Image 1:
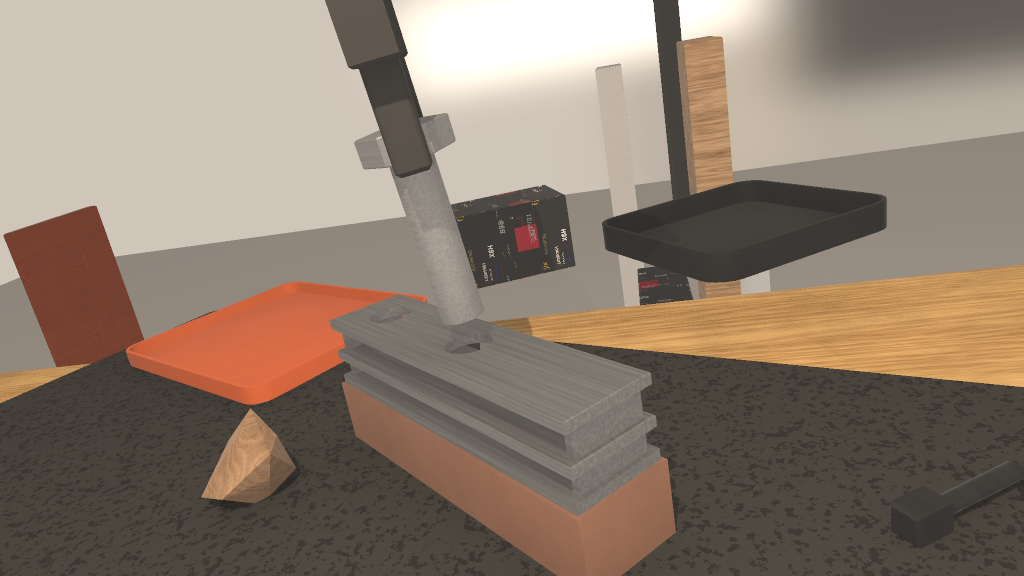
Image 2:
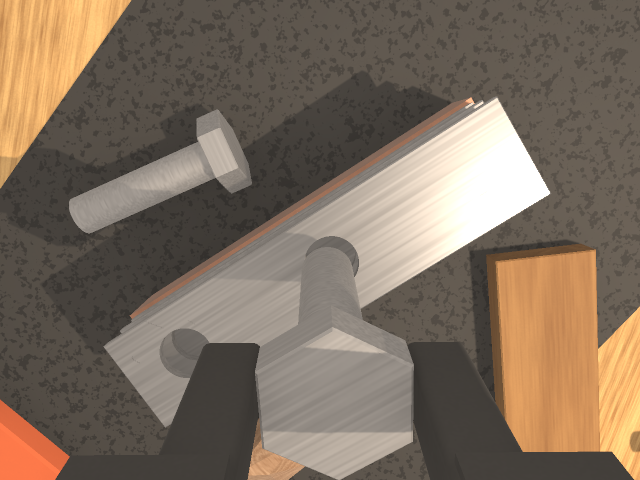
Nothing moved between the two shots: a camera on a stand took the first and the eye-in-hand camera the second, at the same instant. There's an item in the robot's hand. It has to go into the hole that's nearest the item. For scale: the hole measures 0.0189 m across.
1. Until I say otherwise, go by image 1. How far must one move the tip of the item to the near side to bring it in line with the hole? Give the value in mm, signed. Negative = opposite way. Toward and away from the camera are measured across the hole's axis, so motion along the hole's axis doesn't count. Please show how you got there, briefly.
Image 1: tip at x=463, y=315, hole at x=468, y=343
Image 2: tip at x=327, y=271, hole at x=331, y=263
Let g be the gap along the axis, d the offset away from image 1's camera, and s the offset to the right in image 1
s ≈ 0.0 mm
In image 1 it looks 10.8 mm out along the axis: 0.93 g + 0.37 d = 10.8
In image 2 it looks -1.7 mm across the axis (right is positive): -1.0 d + 0.06 s = -1.7
Solving: g = 10.9 mm, d = 1.7 mm
So: 1.7
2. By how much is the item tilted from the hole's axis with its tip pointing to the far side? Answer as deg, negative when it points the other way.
0
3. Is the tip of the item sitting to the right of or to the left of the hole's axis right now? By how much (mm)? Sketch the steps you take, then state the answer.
Tip at x=463, y=315, hole at x=468, y=343
Gap along the axis ≈ 11.0 mm
Pushed straight in, it lands at x=468, y=341
Its miss has a component of 0.0 px left
Scale that way ≈ 2.62 px/mm
Offset = 0.0 / 2.62 = 0.0 mm
So: 0.0 mm
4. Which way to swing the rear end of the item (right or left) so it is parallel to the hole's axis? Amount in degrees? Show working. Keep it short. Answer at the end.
Tip at x=463, y=315
50 mm back along its center line: x=421, y=189
If it were straight, that would be at x=436, y=185
The difference has a component of 15.9 px left
At about 2.82 px/mm, that's 15.9 / 2.82 = 5.6 mm
Its rear end leans asin(5.6 / 50) = 6° that way, so its tip points right
So: 6° right
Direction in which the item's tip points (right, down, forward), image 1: [0.27, 0.90, 0.33]
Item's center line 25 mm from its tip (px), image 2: x=329, y=303
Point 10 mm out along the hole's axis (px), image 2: x=332, y=270
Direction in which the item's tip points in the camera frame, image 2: [-0.01, -0.30, 0.95]
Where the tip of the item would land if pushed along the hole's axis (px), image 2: x=326, y=263
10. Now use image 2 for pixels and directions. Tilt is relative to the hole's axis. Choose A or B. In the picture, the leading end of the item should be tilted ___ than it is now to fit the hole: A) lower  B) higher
A
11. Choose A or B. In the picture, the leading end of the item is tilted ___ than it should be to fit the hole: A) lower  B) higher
B
